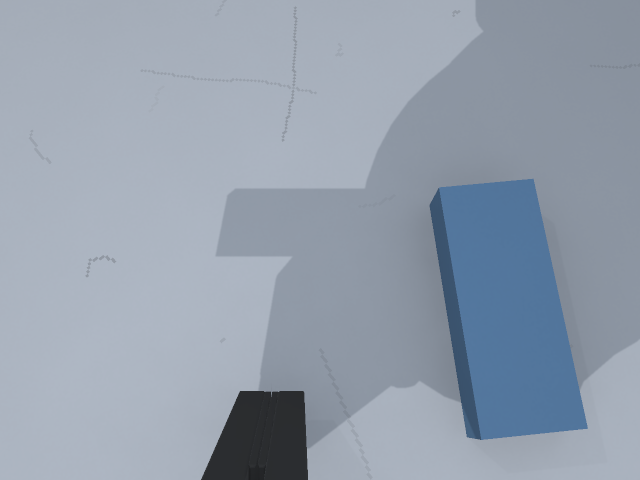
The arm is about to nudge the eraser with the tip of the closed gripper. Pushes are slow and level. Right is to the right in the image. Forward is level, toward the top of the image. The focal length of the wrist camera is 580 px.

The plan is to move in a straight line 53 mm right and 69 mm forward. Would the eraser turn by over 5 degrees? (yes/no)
yes

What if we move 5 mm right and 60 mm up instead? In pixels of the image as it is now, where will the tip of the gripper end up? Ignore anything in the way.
(272, 440)

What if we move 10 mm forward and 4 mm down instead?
(274, 379)

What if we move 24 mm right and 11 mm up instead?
(388, 428)

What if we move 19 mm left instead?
(185, 426)
